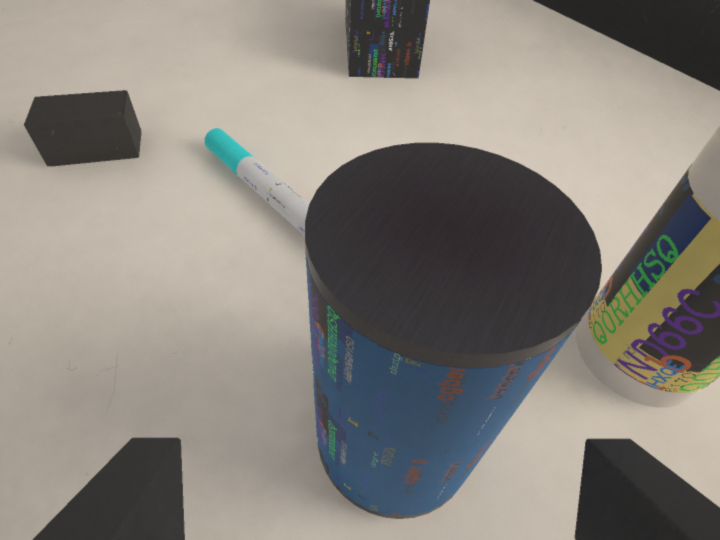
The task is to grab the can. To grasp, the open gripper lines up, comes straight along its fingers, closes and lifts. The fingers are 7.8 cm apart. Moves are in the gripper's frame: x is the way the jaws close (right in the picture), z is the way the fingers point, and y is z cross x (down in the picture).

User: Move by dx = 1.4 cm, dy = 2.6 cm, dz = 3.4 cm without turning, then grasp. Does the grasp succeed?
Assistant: No

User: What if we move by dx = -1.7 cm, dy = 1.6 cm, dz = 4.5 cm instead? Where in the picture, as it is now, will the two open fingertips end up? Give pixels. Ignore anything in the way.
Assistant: (175, 443) and (440, 443)
